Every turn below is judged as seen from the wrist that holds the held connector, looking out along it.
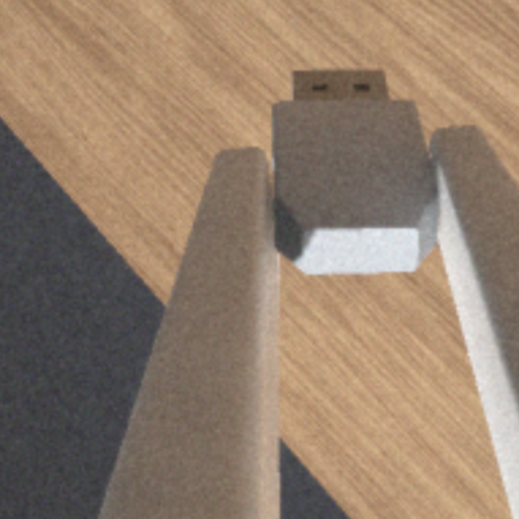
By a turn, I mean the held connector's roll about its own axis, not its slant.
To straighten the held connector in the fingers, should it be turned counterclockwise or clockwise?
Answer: Counterclockwise
